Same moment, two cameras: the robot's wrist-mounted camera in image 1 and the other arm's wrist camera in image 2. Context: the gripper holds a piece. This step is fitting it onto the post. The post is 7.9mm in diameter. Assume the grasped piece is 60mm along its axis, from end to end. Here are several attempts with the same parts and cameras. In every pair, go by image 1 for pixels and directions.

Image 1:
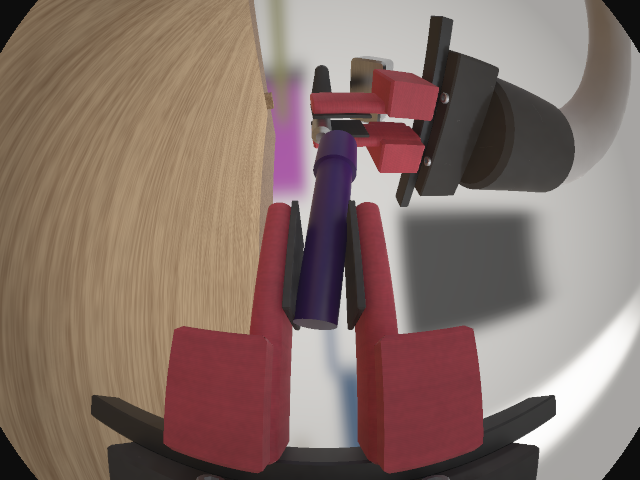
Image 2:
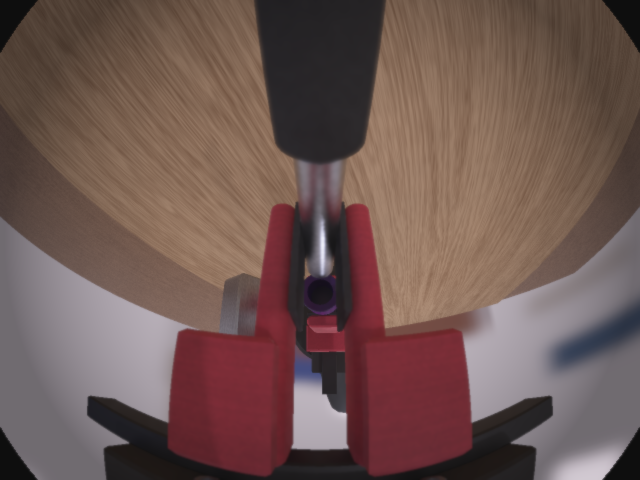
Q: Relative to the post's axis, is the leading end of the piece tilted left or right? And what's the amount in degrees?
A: Right, 6.8 degrees
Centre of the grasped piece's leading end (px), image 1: [338, 145]

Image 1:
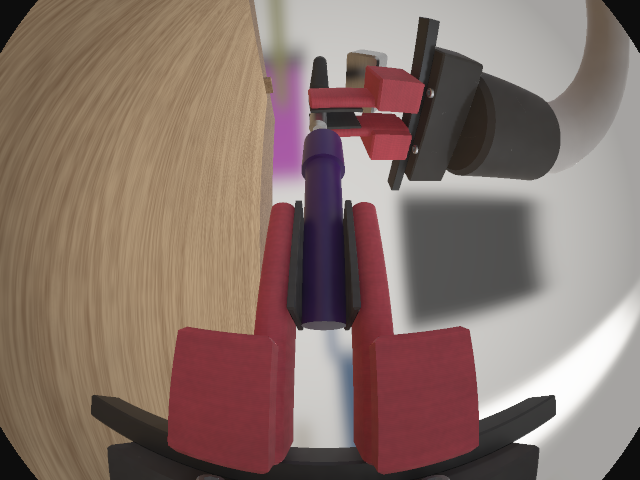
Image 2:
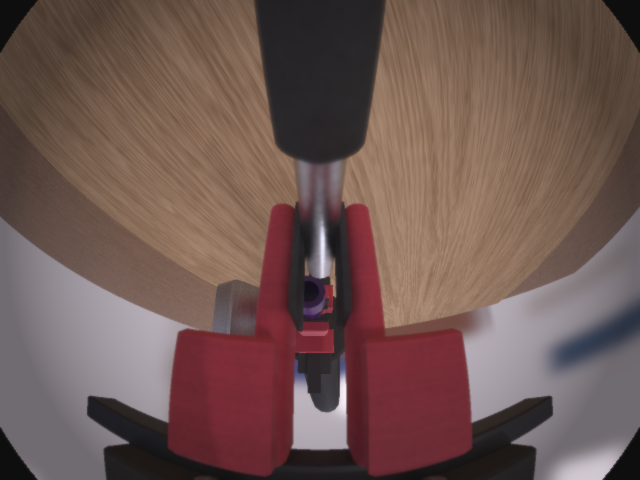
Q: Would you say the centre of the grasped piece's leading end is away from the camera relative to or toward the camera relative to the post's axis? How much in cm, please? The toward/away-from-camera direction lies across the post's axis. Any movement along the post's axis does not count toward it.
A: Toward, 0.46 cm
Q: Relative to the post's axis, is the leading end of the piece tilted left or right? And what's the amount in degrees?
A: Left, 0.1 degrees
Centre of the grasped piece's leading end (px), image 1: [322, 144]

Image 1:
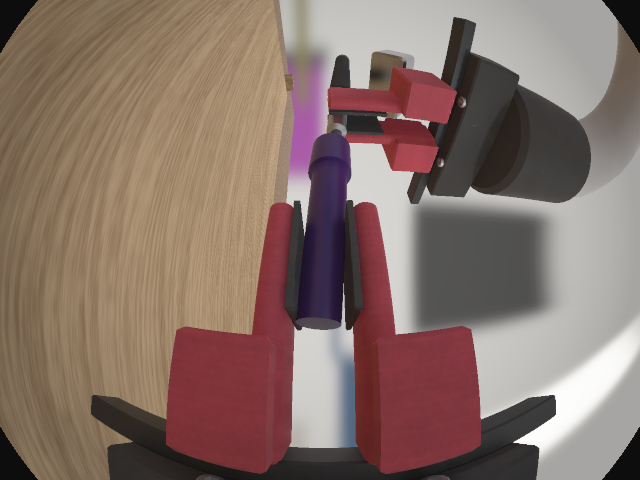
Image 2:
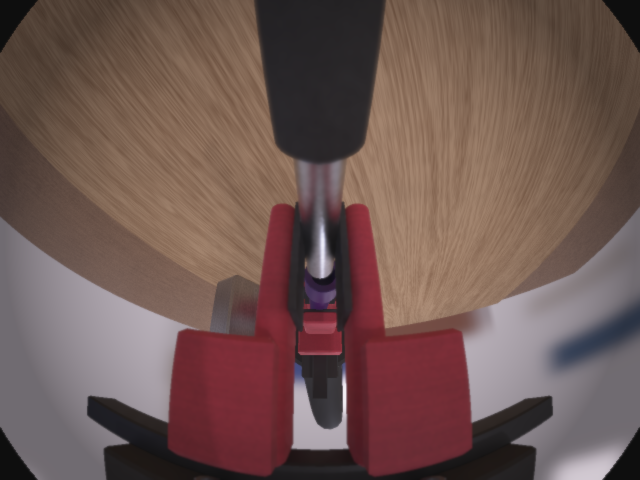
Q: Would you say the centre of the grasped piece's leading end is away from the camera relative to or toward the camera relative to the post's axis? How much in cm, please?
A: Away, 0.13 cm
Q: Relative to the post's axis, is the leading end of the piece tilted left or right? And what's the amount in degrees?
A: Left, 1.2 degrees
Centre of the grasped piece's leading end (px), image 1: [331, 148]

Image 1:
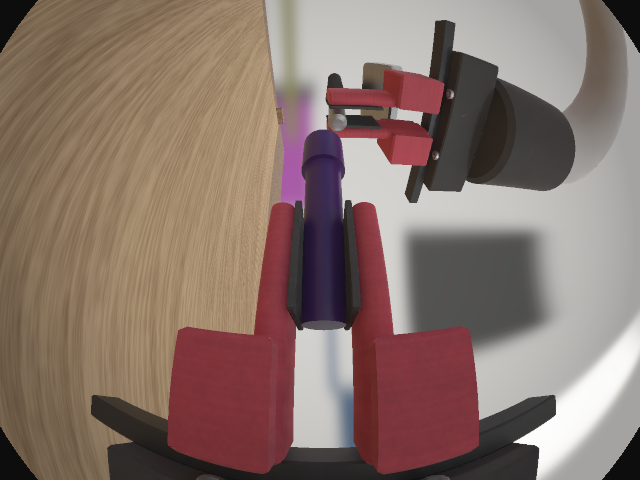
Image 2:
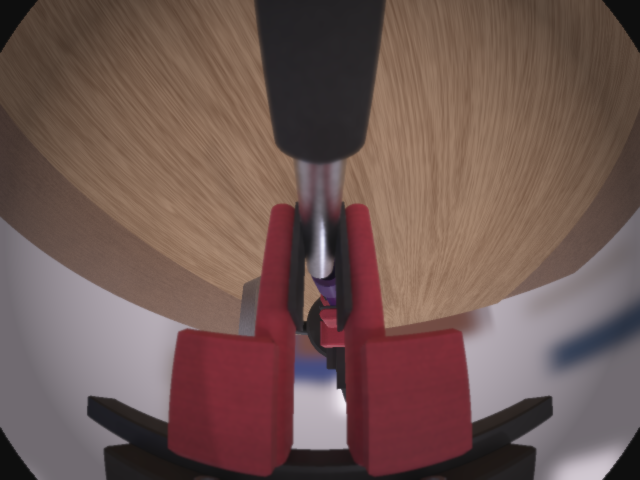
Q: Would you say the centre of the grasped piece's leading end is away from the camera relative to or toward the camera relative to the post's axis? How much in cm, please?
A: Away, 0.30 cm
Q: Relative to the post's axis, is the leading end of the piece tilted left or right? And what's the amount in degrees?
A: Left, 2.3 degrees
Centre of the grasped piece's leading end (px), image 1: [323, 145]
